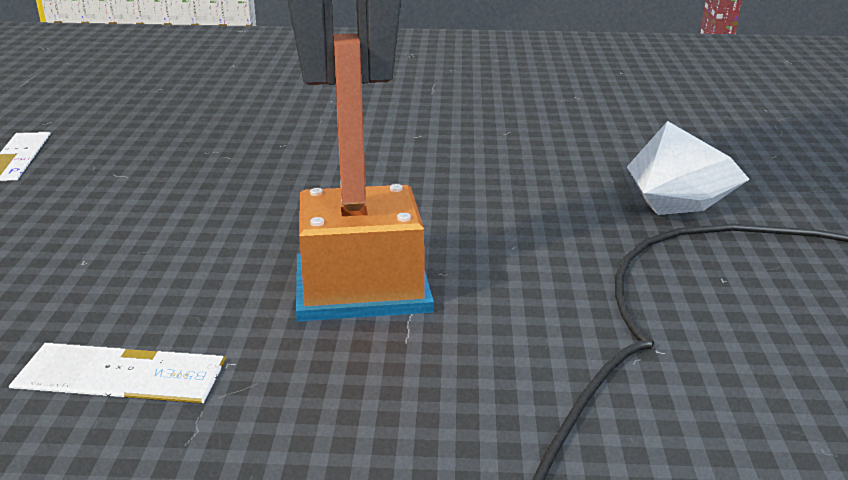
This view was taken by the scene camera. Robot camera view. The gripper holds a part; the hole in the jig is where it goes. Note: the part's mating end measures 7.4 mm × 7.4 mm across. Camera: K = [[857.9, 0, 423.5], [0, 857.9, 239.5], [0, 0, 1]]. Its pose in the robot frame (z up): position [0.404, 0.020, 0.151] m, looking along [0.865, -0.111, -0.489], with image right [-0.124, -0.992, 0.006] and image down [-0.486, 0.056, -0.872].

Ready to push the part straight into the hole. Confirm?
Yes. It's lined up and straight, so slide it straight in.
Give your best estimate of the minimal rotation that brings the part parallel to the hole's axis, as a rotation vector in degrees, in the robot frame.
[0, 0, 0]
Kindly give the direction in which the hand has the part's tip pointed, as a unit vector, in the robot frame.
[-0.09, 0.00, -1.00]
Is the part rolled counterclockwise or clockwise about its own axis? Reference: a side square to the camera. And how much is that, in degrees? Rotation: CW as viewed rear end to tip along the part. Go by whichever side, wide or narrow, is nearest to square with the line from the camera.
2° counterclockwise
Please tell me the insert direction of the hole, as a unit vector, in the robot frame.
[-0.09, 0.00, -1.00]
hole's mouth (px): [354, 210]
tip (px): [353, 209]
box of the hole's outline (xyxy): [340, 205, 367, 216]
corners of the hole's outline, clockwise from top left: [340, 206], [366, 205], [367, 215], [341, 216]
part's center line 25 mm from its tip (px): [350, 132]
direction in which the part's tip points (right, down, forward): [0.01, 0.91, 0.41]
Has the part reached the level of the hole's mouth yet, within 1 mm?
yes
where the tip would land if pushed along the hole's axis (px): [354, 210]
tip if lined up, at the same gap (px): [354, 209]
